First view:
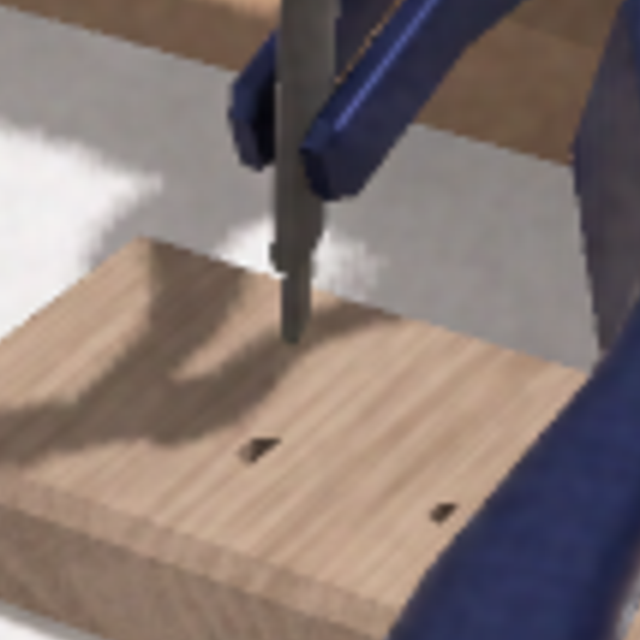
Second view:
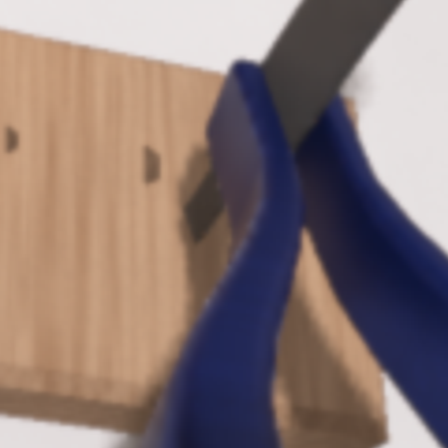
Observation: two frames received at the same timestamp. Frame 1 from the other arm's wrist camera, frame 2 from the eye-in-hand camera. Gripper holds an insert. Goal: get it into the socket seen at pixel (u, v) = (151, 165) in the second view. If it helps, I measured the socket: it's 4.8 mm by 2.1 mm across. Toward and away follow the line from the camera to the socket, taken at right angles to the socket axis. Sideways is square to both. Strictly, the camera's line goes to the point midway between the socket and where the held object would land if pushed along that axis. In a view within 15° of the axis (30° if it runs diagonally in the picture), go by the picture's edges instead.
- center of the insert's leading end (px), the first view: [293, 330]
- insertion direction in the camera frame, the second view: [-0.29, 0.43, 0.85]
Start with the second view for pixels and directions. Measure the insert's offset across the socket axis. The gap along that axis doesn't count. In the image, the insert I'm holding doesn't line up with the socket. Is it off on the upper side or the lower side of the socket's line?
lower
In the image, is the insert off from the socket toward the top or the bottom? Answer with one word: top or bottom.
bottom
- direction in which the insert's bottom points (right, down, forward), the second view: [-0.22, 0.57, 0.79]
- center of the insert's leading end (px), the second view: [194, 226]
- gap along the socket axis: 5.6 mm
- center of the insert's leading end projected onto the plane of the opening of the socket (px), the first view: [290, 389]
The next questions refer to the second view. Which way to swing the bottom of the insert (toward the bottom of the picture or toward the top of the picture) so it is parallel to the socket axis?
up
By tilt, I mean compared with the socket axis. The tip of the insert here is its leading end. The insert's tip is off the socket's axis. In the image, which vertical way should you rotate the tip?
Up
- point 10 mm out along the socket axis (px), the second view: [191, 124]
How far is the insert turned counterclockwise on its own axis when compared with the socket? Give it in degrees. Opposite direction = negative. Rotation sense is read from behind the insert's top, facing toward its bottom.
13
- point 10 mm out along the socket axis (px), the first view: [260, 339]
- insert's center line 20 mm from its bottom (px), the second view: [272, 114]
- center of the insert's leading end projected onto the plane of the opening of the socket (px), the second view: [172, 247]
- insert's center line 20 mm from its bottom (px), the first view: [303, 129]
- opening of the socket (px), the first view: [255, 449]
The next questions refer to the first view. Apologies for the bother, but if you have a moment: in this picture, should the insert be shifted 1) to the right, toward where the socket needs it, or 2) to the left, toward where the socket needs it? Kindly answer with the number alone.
2
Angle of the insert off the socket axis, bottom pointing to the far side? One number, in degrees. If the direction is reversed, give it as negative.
9
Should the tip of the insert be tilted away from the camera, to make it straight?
No
